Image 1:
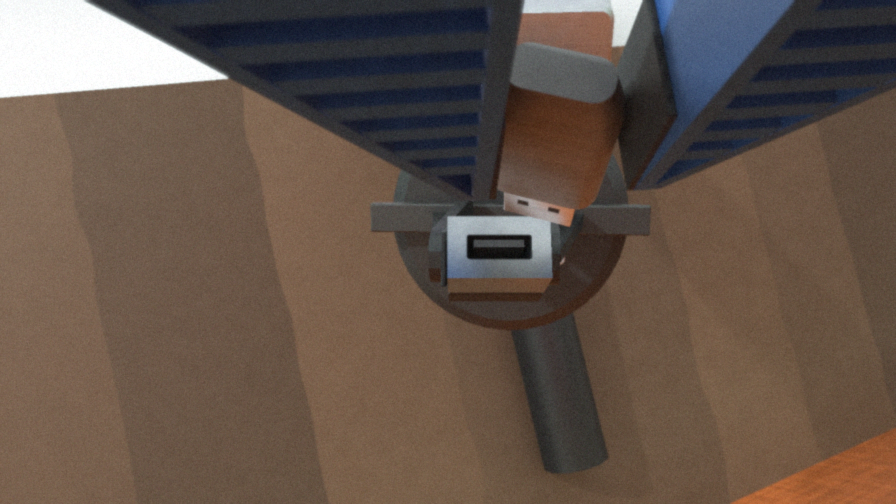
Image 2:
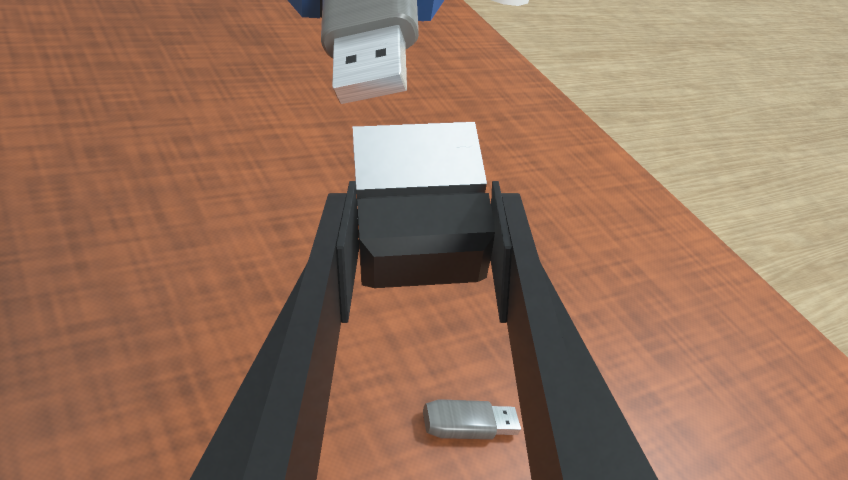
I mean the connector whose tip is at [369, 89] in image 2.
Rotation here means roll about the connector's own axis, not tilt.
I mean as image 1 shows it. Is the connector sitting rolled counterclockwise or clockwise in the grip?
clockwise
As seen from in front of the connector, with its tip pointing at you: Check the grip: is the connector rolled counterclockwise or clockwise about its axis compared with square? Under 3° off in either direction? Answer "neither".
counterclockwise
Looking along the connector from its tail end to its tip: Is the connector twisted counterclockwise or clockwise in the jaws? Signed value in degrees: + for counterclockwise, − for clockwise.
-21
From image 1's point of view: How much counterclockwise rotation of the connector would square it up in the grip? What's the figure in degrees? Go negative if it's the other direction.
21
